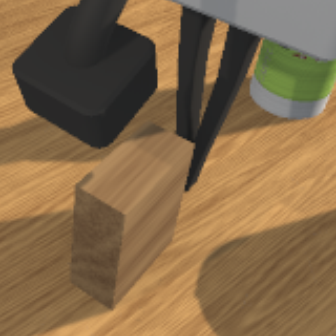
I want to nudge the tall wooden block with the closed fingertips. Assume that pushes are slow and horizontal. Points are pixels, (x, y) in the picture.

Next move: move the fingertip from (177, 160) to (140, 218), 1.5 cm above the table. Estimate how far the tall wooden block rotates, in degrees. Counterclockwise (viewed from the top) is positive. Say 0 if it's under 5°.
0
